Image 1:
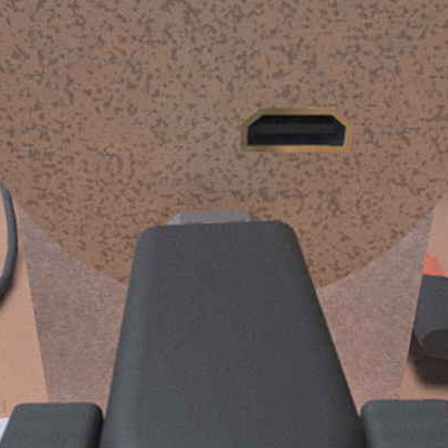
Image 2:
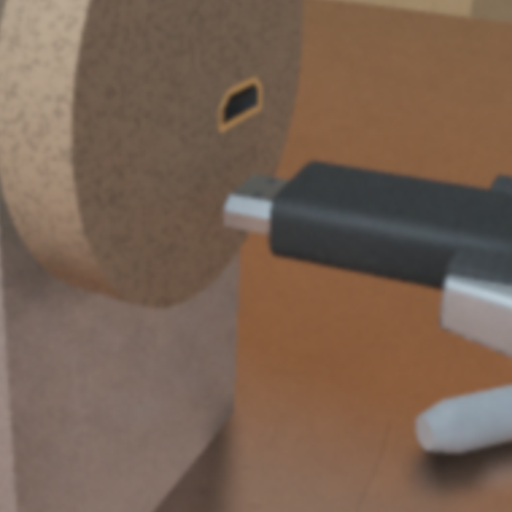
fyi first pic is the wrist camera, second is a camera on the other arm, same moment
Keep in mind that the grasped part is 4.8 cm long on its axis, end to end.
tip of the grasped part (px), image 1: (214, 223)
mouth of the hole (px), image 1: (296, 130)
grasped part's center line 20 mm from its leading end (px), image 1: (220, 306)
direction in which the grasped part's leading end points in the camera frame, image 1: [-0.03, -0.40, 0.92]
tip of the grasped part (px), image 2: (240, 196)
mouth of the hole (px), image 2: (241, 101)
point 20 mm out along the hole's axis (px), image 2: (348, 121)
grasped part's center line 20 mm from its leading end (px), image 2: (356, 217)
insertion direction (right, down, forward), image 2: [-0.92, -0.18, 0.36]
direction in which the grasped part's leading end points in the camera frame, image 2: [-0.93, -0.15, 0.33]
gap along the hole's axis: 6 mm
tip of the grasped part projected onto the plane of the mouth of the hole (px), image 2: (207, 188)
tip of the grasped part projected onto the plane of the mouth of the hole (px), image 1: (214, 203)

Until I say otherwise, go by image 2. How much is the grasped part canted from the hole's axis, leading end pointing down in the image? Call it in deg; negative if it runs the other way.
2.1

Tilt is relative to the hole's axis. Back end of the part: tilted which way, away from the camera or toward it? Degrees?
Away from the camera, 2.1°

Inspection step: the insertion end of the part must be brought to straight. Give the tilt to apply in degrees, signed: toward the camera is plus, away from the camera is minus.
-2.1°

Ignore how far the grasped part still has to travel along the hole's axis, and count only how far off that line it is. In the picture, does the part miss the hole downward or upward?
It misses downward in the picture.

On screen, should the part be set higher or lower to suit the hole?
higher

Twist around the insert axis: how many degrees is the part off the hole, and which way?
1.6°, counterclockwise

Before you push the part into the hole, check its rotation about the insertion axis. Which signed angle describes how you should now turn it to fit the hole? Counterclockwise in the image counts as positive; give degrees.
-1.6°

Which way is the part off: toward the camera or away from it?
Toward the camera, 7 mm.
